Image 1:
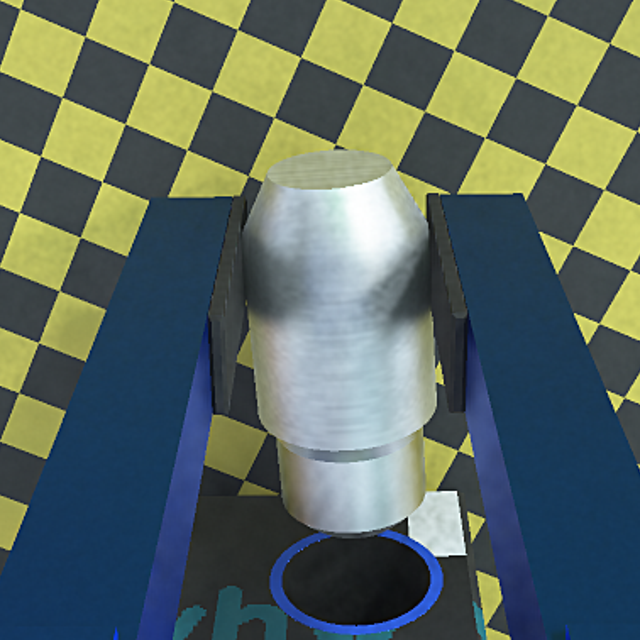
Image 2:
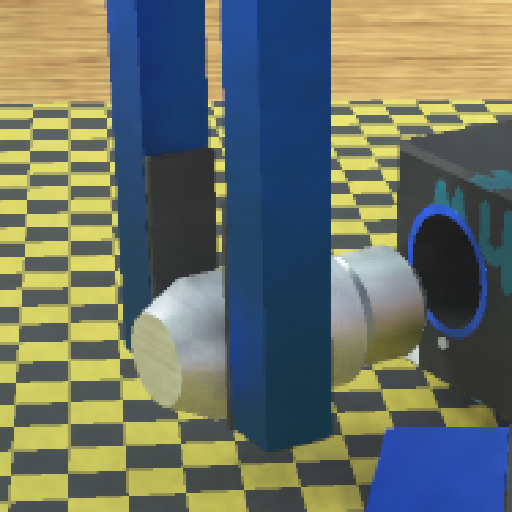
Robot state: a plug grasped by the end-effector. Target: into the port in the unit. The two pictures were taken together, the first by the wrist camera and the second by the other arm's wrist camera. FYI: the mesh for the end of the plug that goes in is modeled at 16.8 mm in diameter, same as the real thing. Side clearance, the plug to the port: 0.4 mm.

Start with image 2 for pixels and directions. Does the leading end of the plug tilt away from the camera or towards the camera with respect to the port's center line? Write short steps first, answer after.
If it were straight, the plug would be seen about 57° from end-on
It's seen about 56° from end-on
Its back end leans 57 - 56 = 1° towards the camera, so its leading end points away from the camera
So: Away
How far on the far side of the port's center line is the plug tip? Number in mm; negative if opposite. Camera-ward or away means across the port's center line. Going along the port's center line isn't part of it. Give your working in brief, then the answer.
Image 2: leading end at (403, 297), port at (446, 271)
Image 1: leading end at (355, 509), port at (356, 577)
Let g be the gap along the axis, d the offset away from image 2's camera, and s the offset downward in image 2
s ≈ 2.4 mm
In image 2 it looks 7.1 mm out along the axis: 0.83 g + 0.56 d = 7.1
In image 1 it looks 0.2 mm across the axis (right is positive): 0.91 d - 0.42 s = 0.2
Solving: g = 7.7 mm, d = 1.3 mm
So: 1.3
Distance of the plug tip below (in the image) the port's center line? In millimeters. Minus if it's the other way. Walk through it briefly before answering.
Leading end at (403, 297), port at (446, 271)
Gap along the axis ≈ 7.7 mm
Pushed straight in, it lands at (445, 288)
Its miss has a component of 15.7 px down in the image
Scale that way ≈ 6.66 px/mm
Offset = 15.7 / 6.66 = 2.4 mm
So: 2.4
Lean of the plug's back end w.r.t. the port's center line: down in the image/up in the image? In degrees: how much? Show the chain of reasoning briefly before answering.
Leading end at (403, 297)
30 mm back along its center line: (231, 341)
If it were straight, that would be at (227, 338)
The difference has a component of 3.6 px down in the image
At about 7.2 px/mm, that's 3.6 / 7.2 = 0.5 mm
Its back end leans asin(0.5 / 30) = 1° that way, so its leading end points up in the image
So: 1° down
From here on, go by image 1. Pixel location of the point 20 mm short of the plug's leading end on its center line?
(343, 356)
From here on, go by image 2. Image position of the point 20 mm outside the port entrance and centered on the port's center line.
(334, 296)
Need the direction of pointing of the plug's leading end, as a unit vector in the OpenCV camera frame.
[0.76, -0.27, 0.59]
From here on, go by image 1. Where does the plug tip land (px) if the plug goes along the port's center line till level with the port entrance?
(357, 563)
